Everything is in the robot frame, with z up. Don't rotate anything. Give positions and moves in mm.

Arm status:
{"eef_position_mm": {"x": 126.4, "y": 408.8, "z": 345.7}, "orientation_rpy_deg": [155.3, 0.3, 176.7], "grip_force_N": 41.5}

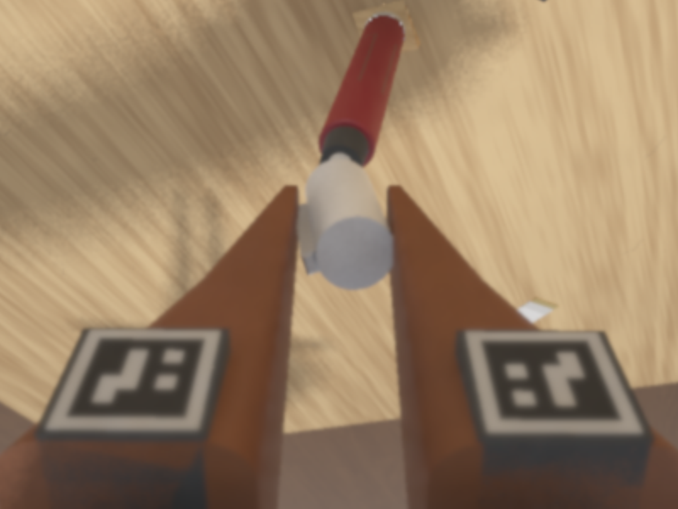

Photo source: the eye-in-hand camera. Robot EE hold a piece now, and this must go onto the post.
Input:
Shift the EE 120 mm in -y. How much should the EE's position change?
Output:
{"x": 0.0, "y": -120.0, "z": 0.0}
